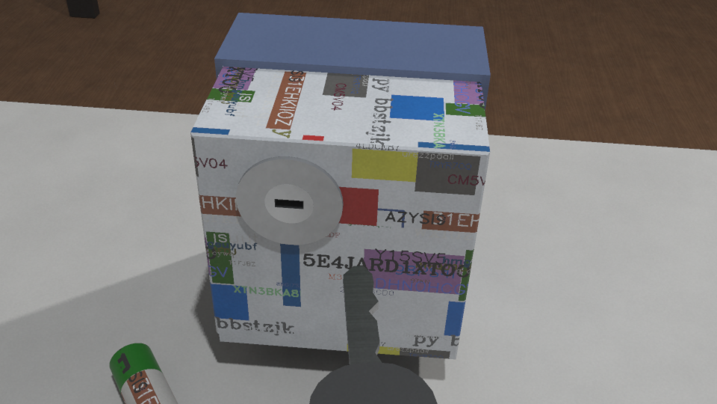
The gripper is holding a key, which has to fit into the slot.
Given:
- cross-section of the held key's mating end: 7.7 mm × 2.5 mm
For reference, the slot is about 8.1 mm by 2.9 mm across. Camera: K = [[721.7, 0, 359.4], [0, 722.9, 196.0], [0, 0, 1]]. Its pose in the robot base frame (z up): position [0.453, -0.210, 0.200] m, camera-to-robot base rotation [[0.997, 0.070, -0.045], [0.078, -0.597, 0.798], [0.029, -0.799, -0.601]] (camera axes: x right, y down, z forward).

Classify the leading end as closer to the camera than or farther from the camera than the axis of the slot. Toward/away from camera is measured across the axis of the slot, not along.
Closer
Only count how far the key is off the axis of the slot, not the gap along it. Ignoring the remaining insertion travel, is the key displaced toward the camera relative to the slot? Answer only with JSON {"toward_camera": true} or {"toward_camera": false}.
{"toward_camera": true}
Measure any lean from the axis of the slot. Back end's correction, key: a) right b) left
b
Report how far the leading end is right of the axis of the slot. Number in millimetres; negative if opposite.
+20.7
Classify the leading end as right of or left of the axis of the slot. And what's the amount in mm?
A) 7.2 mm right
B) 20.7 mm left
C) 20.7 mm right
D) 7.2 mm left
C
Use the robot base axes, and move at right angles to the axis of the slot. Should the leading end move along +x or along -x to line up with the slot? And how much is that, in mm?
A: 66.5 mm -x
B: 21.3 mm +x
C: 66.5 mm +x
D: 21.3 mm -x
D
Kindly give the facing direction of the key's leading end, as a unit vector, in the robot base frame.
[-0.15, 0.99, 0.01]
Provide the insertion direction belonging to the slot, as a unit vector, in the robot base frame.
[0.00, 1.00, 0.00]
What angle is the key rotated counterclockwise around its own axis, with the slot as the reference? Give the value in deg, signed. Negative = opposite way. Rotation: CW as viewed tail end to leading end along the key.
0
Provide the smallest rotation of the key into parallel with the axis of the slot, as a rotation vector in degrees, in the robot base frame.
[0, 0, -8]
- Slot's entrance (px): (289, 204)
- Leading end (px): (358, 269)
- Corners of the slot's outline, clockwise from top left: (274, 198), (303, 200), (303, 209), (274, 207)
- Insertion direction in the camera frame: [0.07, -0.60, 0.80]
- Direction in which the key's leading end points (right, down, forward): [-0.07, -0.61, 0.79]
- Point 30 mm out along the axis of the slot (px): (270, 278)
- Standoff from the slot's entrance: 27.8 mm
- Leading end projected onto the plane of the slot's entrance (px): (365, 200)
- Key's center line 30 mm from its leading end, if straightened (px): (347, 366)
